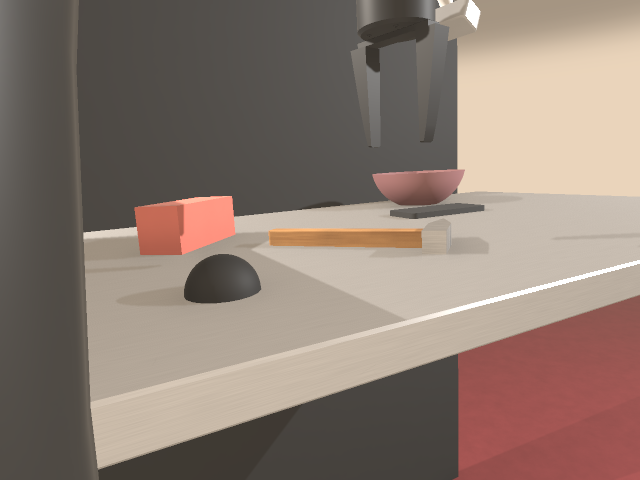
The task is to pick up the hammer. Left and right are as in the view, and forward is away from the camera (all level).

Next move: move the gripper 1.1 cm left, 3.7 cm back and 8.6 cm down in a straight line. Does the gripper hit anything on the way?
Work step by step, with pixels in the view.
Path of the gripper's tip: (398, 145) to (396, 234)
Height above the table: 10.5 cm to 2.0 cm
Nothing is in the way.
Answer: No.
